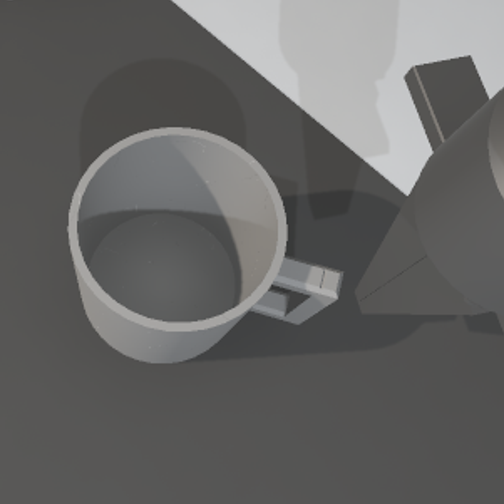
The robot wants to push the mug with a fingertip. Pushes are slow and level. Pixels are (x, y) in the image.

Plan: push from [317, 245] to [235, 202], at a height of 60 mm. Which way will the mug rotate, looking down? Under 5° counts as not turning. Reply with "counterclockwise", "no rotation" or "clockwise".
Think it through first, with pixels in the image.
In the image, it goes mostly left.
The center of mass is at [177, 267]. Projected to the push's height, it's at [184, 249].
The push's line passes above the center of mass.
Pushing left, above the center of mass, turns it counterclockwise.
Answer: counterclockwise
